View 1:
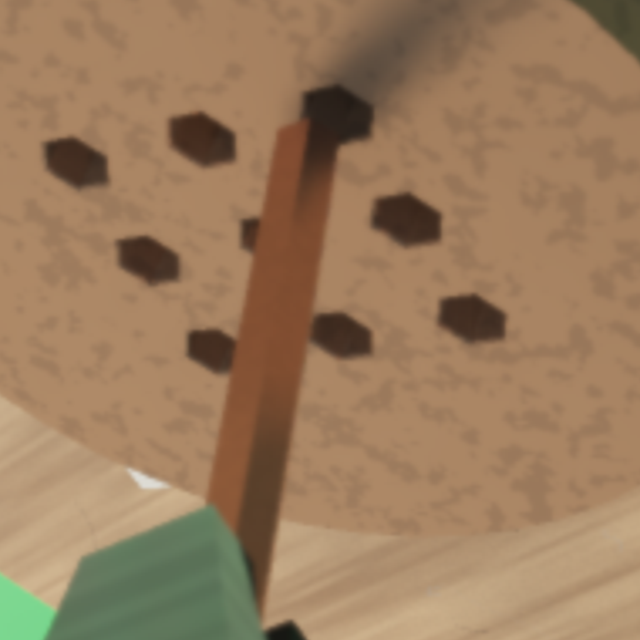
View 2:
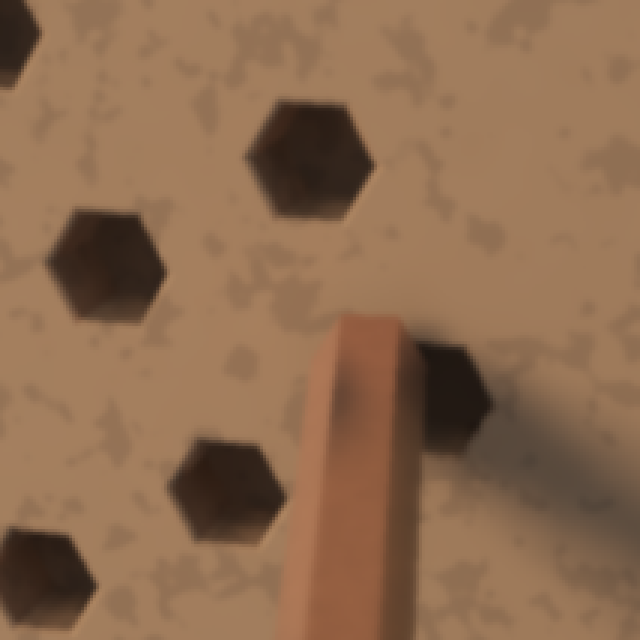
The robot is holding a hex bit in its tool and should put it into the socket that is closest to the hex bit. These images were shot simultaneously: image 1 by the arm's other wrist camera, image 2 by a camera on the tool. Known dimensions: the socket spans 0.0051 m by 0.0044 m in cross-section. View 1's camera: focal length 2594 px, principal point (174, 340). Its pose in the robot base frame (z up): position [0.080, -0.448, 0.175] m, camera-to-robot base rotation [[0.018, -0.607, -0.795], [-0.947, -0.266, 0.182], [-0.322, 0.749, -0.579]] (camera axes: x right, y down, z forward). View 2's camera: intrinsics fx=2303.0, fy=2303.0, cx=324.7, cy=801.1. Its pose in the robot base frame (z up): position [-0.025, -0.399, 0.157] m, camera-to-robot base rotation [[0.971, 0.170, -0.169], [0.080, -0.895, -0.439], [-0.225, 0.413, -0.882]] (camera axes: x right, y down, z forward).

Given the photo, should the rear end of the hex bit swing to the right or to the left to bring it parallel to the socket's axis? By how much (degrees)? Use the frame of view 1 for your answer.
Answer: 7.6° left
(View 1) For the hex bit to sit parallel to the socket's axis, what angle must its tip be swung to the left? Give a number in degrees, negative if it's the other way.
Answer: -7.6
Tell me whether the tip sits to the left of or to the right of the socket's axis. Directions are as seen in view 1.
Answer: Left
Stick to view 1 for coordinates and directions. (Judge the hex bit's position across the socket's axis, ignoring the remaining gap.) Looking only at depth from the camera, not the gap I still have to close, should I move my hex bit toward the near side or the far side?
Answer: Toward the near side.
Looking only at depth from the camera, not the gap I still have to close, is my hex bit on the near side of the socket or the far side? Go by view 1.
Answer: It's on the far side.
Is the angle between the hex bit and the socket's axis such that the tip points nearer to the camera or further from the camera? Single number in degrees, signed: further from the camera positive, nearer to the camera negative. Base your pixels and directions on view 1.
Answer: +12.5
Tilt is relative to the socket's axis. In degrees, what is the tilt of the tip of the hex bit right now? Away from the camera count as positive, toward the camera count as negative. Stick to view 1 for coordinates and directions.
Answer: +12.5°
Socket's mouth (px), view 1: (337, 115)
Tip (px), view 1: (308, 143)
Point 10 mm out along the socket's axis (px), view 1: (290, 232)
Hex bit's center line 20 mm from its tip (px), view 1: (270, 355)
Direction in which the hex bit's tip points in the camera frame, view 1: [0.15, -0.66, 0.74]
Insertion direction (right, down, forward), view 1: [0.32, -0.75, 0.58]
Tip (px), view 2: (369, 358)
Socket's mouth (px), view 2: (430, 400)
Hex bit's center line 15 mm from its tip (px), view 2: (352, 545)
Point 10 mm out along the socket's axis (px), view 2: (379, 472)
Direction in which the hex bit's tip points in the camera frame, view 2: [0.05, -0.59, 0.81]
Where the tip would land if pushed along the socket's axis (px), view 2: (372, 354)
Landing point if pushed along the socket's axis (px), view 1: (311, 136)
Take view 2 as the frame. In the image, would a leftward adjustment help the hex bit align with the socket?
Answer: No
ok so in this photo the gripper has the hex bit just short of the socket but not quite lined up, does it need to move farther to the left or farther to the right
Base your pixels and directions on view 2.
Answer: farther to the right
